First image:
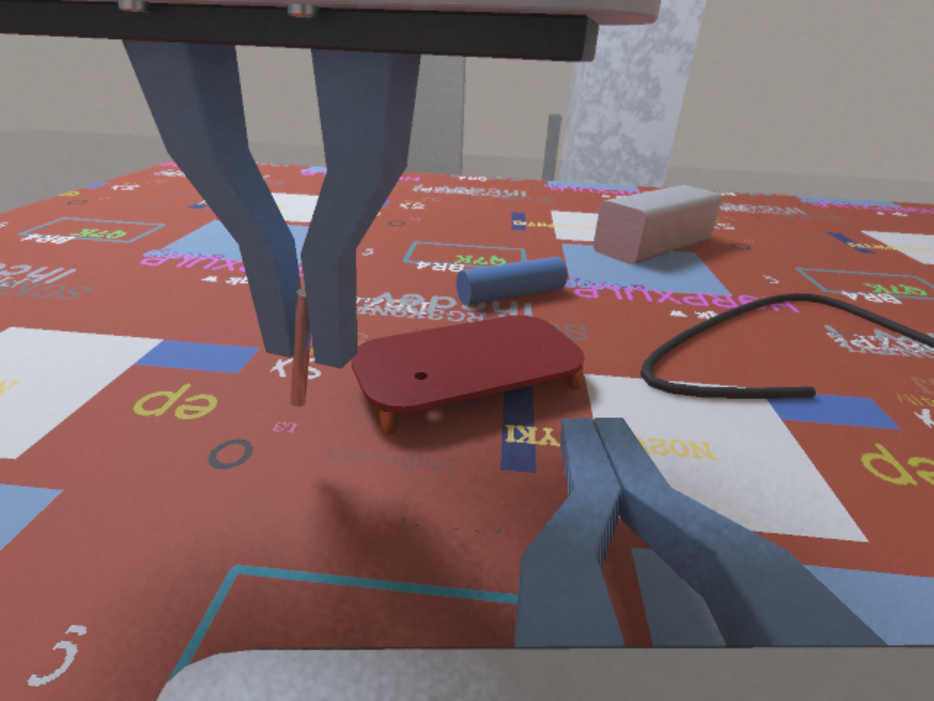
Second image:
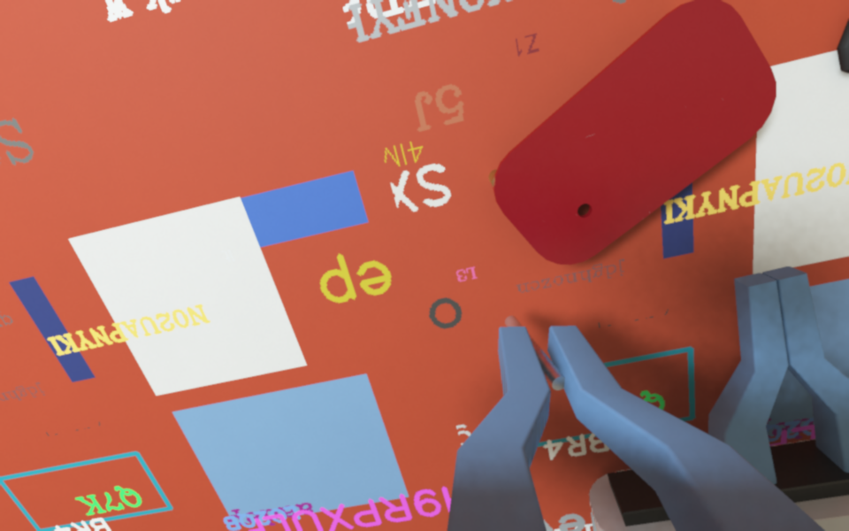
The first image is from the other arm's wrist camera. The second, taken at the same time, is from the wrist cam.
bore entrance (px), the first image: [420, 375]
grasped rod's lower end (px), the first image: [297, 402]
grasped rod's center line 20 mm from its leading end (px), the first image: [302, 344]
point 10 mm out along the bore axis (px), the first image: [420, 350]
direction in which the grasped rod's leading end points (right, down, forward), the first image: [-0.23, 0.81, 0.54]
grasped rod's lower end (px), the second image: [510, 321]
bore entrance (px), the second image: [584, 210]
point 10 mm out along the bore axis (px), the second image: [595, 219]
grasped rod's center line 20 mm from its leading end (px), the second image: [535, 352]
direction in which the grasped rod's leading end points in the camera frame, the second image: [-0.18, -0.35, 0.92]
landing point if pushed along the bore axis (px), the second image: [507, 310]
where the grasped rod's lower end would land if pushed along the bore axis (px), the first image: [301, 423]

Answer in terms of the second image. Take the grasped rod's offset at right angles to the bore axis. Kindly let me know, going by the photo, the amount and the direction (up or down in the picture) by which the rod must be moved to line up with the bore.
Up, 35.9 mm

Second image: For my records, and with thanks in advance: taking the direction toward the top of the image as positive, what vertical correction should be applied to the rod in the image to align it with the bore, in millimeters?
+35.9 mm

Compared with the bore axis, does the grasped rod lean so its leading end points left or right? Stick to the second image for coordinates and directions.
left

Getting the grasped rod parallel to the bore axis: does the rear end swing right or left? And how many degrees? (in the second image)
11° left

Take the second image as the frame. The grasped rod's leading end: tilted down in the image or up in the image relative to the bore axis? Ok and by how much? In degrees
1° down

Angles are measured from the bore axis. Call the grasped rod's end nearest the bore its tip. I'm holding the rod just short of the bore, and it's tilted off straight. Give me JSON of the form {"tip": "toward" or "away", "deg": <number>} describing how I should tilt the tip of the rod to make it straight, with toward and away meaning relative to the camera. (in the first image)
{"tip": "toward", "deg": 5}

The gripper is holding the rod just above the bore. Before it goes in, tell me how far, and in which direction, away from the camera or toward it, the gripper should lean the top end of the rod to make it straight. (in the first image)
5 degrees, away from the camera
